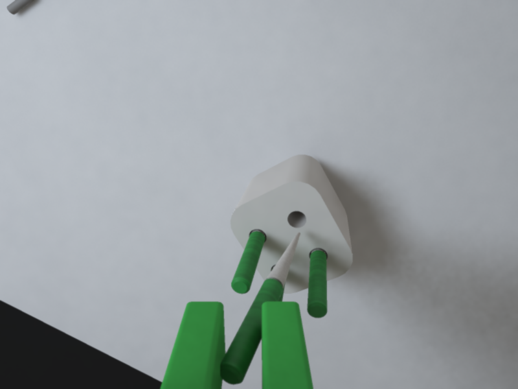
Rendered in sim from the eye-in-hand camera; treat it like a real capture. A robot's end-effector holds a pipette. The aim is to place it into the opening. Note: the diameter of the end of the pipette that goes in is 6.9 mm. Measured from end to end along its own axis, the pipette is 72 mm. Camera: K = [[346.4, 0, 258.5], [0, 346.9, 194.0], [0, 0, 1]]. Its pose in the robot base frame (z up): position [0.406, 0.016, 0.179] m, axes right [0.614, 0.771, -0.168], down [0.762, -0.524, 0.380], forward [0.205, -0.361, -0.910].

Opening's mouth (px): [296, 219]
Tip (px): [298, 233]
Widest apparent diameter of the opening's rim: 19 px
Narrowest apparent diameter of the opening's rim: 17 px
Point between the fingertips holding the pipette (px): [243, 330]
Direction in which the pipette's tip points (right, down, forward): [0.35, -0.42, 0.84]
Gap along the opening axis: 4.7 mm
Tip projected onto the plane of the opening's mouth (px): [299, 228]
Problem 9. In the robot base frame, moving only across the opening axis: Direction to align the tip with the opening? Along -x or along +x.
-x
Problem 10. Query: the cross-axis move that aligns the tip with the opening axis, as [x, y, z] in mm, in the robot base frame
[-4.3, 1.6, 0.0]
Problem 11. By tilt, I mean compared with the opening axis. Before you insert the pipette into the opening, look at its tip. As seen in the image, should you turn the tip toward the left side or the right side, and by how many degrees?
The left side, 10 degrees
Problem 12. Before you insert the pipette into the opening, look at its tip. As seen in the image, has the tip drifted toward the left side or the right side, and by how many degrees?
The right side, 10 degrees
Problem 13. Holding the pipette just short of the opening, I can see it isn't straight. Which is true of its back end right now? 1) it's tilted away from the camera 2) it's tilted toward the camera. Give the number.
1
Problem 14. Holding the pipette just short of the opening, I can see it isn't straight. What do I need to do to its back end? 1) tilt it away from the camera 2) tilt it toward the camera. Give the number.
2
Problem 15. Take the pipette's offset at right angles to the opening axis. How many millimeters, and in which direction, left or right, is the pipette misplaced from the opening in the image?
1.7 mm, right
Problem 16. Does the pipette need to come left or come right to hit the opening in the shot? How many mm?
Left, 1.7 mm
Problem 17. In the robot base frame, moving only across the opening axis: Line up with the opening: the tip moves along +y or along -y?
+y
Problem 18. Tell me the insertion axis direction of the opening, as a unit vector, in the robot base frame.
[0.00, 0.00, -1.00]
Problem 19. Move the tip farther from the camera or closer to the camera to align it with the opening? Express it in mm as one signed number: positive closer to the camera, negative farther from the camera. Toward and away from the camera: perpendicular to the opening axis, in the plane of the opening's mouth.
4.2
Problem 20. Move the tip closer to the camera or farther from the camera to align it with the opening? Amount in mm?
4.2 mm closer
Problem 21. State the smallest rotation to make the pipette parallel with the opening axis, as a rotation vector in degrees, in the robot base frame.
[-11, 4, 0]
